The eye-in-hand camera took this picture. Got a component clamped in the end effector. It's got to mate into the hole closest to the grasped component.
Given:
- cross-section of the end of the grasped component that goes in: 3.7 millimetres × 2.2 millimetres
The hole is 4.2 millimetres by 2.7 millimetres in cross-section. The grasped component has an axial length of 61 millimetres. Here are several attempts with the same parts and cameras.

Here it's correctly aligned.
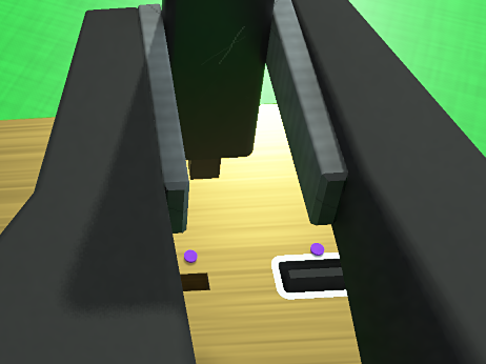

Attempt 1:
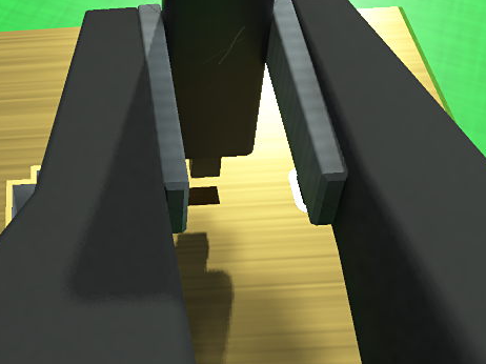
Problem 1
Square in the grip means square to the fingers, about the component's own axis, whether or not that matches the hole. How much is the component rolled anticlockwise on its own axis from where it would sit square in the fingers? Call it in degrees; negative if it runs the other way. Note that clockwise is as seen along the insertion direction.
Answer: 0.0
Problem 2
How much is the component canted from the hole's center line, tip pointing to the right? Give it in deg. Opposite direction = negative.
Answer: +0.2
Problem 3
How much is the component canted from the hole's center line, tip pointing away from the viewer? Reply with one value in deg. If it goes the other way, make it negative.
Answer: +0.3
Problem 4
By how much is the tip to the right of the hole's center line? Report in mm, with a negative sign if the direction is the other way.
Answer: 0.0
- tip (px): [204, 170]

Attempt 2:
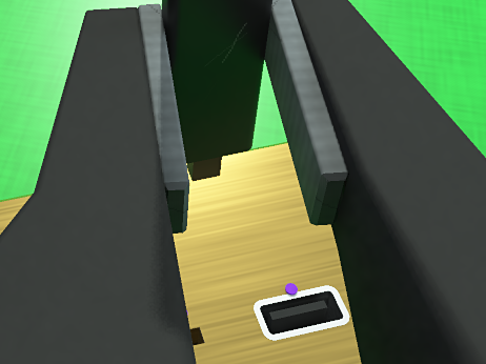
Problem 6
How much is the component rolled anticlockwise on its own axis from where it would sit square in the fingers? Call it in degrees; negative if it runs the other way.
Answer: +10.0
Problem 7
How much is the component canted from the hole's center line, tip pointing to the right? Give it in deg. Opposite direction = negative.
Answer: 0.0
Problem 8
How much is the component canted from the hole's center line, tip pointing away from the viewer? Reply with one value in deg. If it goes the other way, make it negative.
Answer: 0.0
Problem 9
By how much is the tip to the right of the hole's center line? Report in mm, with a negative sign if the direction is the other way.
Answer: +0.1
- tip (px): [203, 172]

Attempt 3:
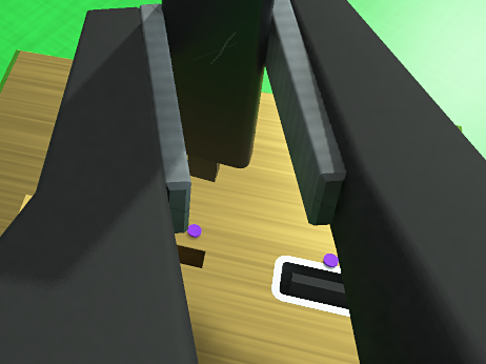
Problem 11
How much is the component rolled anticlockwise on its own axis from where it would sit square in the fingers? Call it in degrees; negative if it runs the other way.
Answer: -23.2
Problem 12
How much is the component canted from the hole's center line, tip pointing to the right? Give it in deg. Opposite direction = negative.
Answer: 0.0
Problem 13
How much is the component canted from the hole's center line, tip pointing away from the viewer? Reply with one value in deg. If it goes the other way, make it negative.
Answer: 0.0
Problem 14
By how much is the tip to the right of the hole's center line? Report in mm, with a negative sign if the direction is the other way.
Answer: +1.0
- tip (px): [202, 172]

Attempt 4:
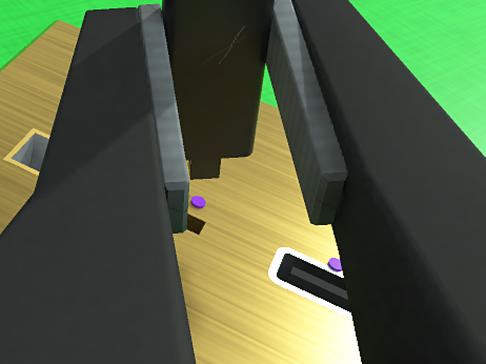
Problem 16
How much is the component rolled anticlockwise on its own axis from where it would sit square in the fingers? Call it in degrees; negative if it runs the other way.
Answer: 0.0
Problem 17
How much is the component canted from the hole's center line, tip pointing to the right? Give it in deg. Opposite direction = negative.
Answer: +7.6
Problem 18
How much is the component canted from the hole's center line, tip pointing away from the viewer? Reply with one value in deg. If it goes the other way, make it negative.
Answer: +14.8
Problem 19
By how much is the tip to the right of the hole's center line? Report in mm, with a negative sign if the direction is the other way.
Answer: +0.1
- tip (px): [203, 172]

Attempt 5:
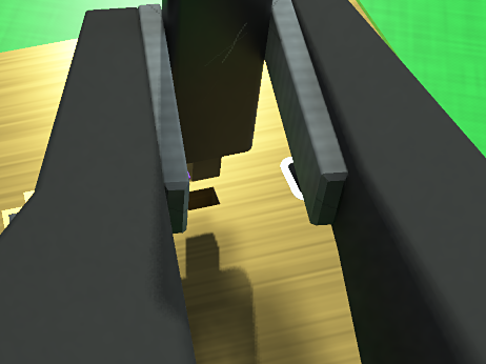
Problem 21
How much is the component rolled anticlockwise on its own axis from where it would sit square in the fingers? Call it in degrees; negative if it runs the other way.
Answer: +9.8
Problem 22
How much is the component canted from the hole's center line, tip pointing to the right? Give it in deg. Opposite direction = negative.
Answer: 0.0
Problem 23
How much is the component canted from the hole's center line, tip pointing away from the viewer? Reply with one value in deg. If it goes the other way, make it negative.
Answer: -0.1
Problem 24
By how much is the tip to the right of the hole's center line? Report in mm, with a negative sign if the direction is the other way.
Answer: 0.0
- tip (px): [203, 172]

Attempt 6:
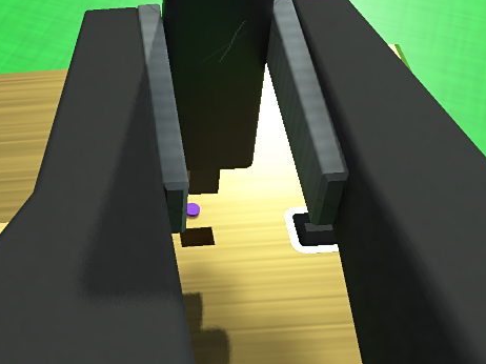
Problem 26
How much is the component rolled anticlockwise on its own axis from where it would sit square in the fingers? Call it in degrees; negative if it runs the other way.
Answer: 0.0
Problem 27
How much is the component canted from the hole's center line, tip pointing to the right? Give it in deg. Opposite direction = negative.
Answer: -1.9
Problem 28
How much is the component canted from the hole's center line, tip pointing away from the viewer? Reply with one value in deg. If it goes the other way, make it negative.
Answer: -4.0
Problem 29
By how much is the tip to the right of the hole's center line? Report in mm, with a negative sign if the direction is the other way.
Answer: +0.5
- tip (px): [201, 187]

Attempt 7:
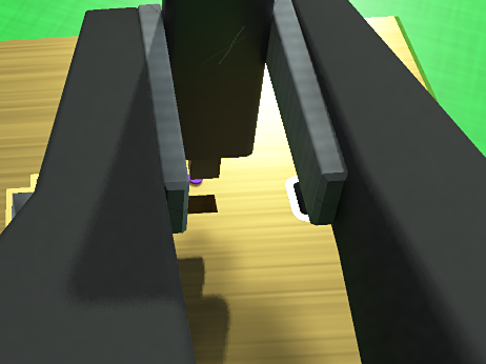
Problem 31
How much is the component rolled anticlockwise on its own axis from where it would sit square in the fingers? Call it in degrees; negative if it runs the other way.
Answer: 0.0
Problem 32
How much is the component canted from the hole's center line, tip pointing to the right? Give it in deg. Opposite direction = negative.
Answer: 0.0
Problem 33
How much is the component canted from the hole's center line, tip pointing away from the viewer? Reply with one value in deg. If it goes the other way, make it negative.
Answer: 0.0
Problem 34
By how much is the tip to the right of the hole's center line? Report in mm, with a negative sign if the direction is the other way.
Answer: +0.1
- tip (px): [203, 172]
